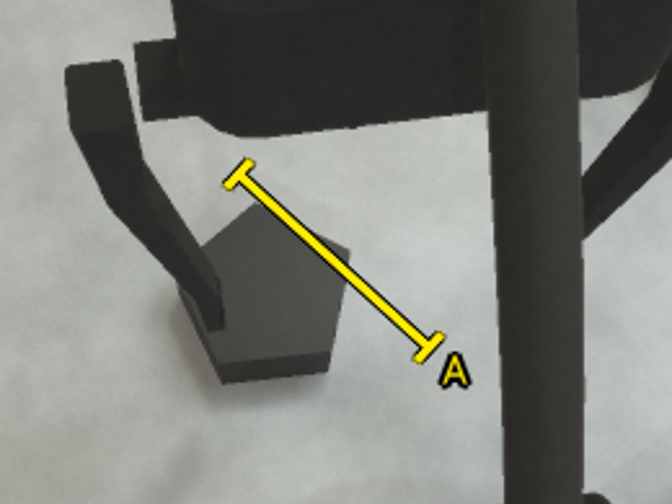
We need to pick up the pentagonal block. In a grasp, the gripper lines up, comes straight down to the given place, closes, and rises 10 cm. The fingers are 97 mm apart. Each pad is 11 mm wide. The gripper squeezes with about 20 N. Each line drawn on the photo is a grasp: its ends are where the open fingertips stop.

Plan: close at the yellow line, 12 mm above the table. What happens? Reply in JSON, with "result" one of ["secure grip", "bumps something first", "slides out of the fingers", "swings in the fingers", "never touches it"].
{"result": "slides out of the fingers"}
